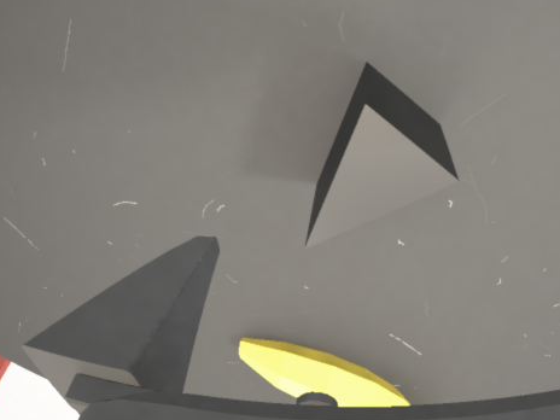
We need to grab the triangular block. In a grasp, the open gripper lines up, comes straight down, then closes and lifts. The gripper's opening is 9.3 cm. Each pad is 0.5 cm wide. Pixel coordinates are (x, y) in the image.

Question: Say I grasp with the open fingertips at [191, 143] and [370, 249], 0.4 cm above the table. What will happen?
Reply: The fingers miss it, and close on air.
